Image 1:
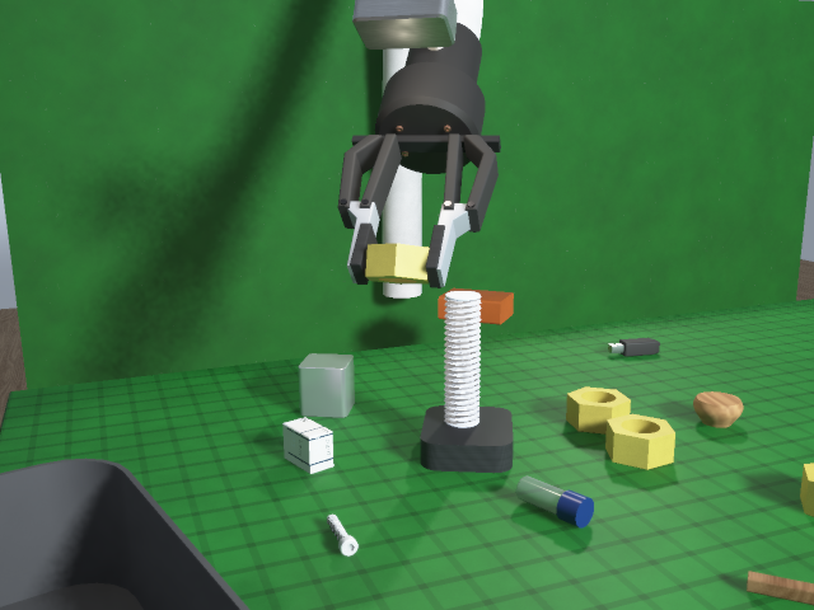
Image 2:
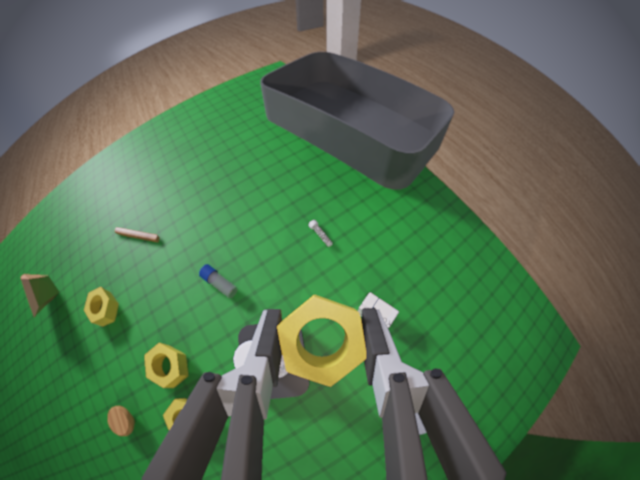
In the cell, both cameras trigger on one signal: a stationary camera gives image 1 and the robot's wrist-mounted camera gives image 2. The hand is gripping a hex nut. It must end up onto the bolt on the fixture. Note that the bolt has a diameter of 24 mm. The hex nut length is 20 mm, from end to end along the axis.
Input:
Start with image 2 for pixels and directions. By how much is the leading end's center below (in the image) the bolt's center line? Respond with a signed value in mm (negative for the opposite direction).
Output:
-14.6

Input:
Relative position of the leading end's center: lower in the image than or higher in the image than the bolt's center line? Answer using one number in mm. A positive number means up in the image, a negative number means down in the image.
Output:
14.6

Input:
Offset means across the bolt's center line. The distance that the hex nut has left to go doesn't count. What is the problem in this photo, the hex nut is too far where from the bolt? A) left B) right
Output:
B

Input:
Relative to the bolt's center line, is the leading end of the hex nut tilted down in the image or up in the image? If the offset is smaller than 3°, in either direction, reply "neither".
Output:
up

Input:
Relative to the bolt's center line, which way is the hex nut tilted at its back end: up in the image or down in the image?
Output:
down

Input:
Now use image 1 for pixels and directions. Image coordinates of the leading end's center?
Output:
[397, 280]

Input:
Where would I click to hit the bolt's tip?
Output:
[462, 294]

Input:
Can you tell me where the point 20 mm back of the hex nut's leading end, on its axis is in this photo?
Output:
[399, 249]

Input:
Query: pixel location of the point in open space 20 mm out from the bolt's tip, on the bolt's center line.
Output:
[463, 263]

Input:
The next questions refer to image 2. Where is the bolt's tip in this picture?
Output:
[253, 360]

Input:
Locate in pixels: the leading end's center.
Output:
[321, 335]

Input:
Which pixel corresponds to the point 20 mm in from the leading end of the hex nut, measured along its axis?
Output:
[322, 343]

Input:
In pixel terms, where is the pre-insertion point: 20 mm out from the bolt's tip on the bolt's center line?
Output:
[243, 358]

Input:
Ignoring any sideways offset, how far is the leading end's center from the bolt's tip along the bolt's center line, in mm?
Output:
10.3 mm

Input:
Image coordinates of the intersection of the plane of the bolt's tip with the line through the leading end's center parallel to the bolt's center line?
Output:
[321, 337]

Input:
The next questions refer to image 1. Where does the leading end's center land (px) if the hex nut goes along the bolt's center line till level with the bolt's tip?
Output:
[397, 296]

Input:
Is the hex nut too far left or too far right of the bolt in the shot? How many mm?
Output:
Left, 41.6 mm

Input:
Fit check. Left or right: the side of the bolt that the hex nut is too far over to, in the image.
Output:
Left
